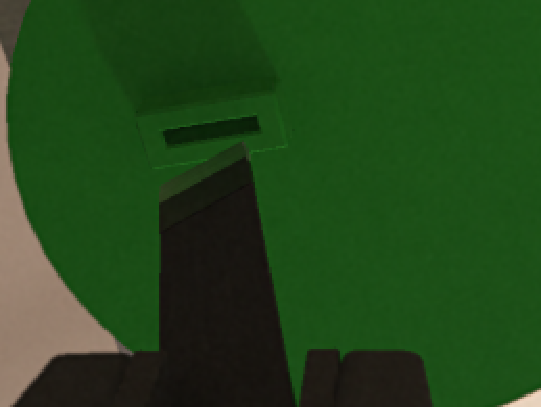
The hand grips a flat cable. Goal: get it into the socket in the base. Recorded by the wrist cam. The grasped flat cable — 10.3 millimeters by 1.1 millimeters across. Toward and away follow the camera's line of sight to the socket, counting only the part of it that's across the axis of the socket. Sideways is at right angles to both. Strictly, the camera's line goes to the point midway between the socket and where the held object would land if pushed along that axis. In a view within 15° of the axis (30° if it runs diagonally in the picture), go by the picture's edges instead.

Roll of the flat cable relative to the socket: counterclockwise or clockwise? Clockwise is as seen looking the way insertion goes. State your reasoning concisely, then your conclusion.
Across its tip, its midline runs from [161, 189] to [245, 143]
Matched to the socket, that would run from [157, 180] to [249, 152]
So it's rolled about 14° counterclockwise
Answer: Counterclockwise
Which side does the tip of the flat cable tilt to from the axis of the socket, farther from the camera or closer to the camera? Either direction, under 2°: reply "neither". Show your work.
Tip at [203, 166]
30 mm back along its center line: [218, 333]
If it were straight, that would be at [112, 365]
The difference has a component of 54.6 px closer to the camera
At about 9.92 px/mm, that's 54.6 / 9.92 = 5.5 mm
Its tail end leans asin(5.5 / 30) = 11° that way, so its tip points farther from the camera
Answer: Farther
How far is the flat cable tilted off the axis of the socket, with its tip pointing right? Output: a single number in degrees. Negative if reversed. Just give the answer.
-13
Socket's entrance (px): [210, 131]
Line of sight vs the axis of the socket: 32°
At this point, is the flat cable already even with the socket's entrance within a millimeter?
No
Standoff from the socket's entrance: 4.6 mm
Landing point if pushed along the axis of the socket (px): [213, 145]
